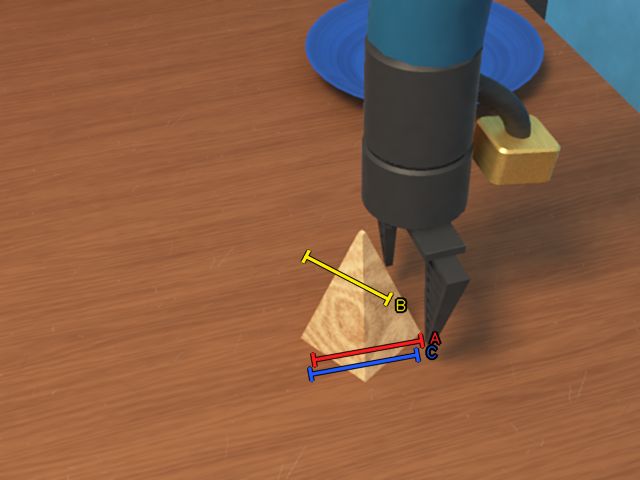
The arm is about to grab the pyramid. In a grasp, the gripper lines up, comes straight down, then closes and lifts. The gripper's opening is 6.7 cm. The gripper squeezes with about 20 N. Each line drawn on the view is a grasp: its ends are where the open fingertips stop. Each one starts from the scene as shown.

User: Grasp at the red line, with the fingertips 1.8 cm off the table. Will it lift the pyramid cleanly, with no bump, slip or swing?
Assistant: No

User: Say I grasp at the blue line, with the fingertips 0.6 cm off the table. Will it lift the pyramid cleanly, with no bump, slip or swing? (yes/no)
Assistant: no

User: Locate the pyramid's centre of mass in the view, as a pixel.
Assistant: (361, 310)
